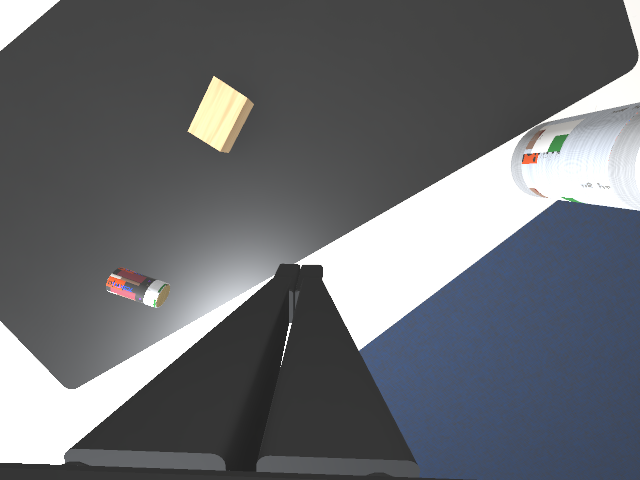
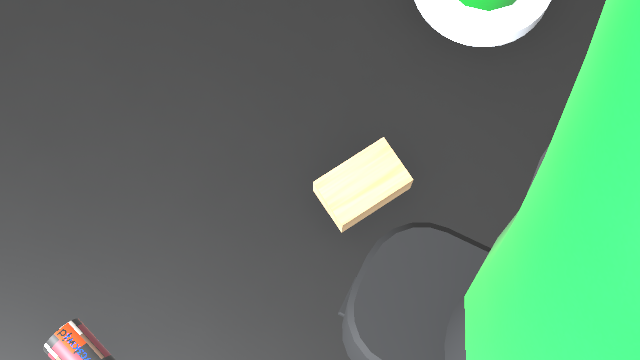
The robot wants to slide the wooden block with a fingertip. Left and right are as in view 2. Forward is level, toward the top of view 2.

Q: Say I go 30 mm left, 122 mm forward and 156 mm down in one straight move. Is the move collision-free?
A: No
